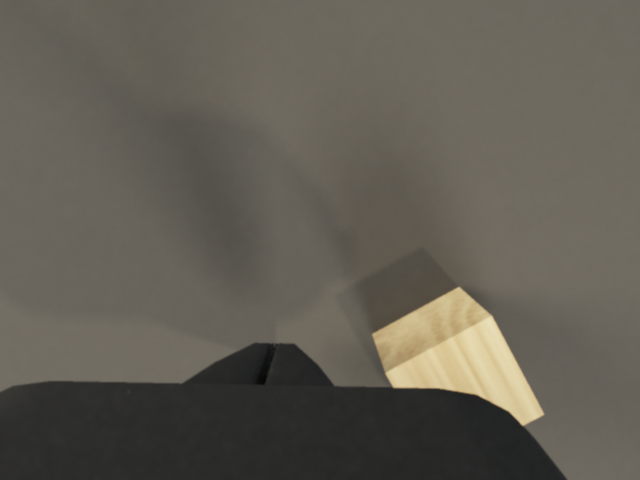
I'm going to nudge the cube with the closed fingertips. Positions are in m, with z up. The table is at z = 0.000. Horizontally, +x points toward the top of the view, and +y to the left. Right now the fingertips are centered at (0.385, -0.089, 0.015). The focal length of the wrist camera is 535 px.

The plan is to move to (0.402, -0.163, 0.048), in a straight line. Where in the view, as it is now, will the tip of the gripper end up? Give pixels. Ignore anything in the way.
(586, 344)

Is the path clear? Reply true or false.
false

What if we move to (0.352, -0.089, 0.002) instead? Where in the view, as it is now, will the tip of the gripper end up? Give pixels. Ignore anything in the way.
(278, 445)

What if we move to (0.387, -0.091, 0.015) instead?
(282, 358)

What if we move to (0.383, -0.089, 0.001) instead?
(277, 352)
